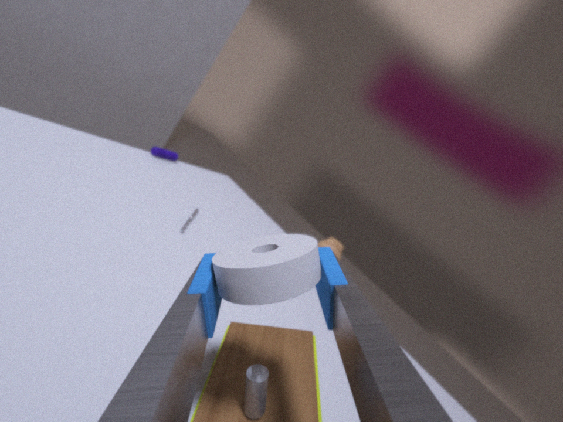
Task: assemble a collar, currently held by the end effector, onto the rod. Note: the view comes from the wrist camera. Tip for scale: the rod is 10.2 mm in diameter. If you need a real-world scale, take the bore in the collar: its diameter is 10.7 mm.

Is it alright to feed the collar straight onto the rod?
Not yet. Swing the collar's rear end 13.6° right and 5.8° to the near side, pivoting on its leading end. Shift the collar 0.002 m left and 0.004 m to the far side. Then slide it straight on.
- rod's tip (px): (257, 369)
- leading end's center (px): (270, 279)
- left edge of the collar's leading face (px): (219, 287)
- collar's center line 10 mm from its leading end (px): (266, 255)
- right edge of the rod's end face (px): (264, 369)
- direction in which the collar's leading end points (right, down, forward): [0.15, 0.97, 0.17]
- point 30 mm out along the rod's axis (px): (262, 312)
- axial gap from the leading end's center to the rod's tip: 0.048 m
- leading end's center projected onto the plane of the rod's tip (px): (261, 377)
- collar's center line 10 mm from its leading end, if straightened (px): (272, 256)
